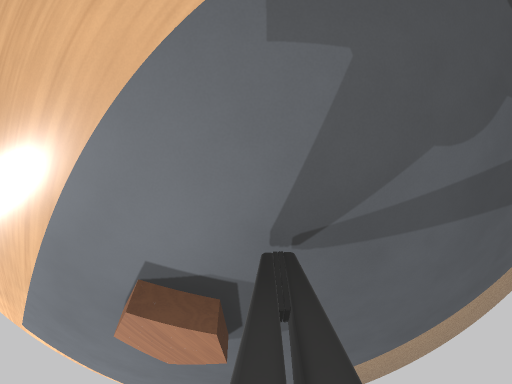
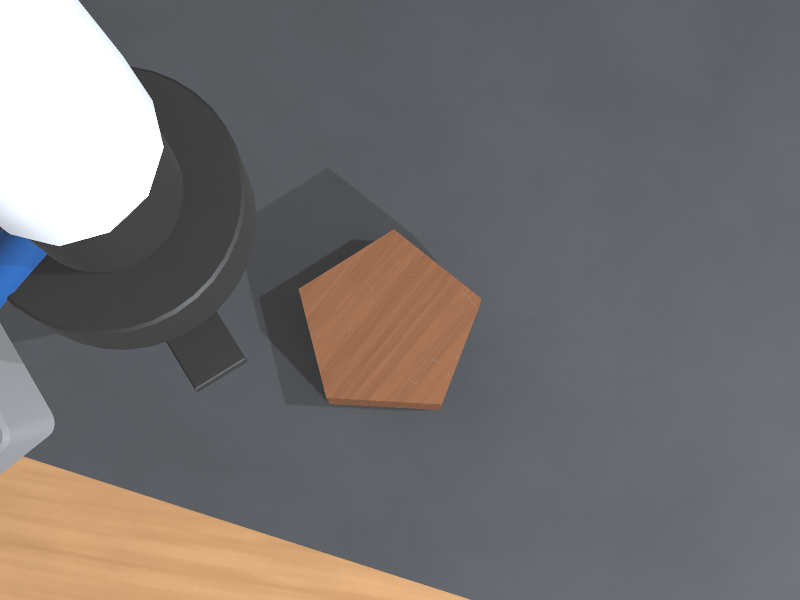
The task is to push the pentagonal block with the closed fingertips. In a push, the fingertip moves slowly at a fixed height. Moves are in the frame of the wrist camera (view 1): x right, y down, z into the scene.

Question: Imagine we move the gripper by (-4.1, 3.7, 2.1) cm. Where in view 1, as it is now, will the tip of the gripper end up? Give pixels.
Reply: (192, 313)

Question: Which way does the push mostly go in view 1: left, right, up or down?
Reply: left

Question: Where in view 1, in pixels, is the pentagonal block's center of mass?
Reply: (172, 331)

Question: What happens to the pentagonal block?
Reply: It slides along with almost no turn.
